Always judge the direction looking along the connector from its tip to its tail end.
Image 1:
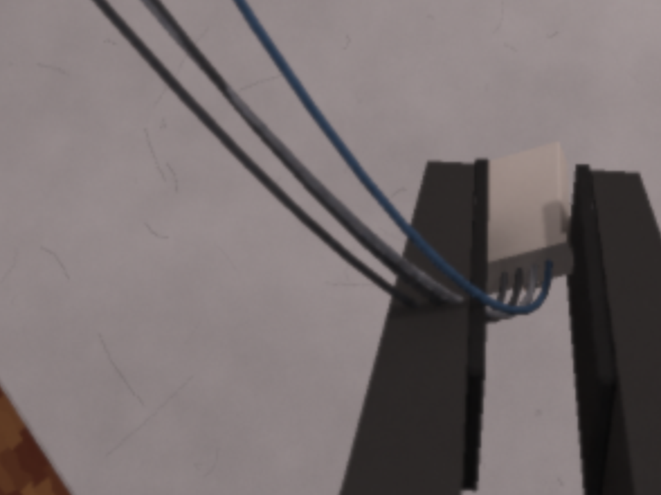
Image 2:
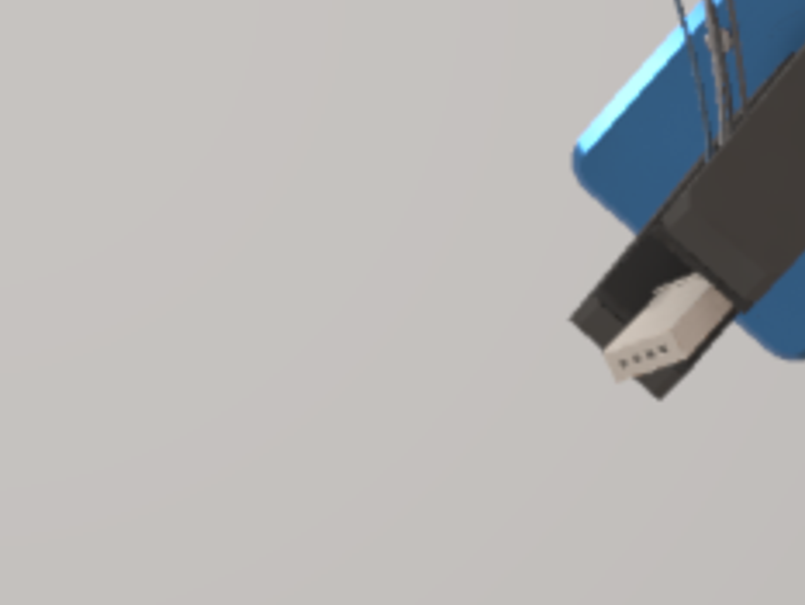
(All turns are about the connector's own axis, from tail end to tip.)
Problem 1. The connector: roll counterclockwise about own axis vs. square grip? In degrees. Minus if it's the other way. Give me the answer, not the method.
-23.0
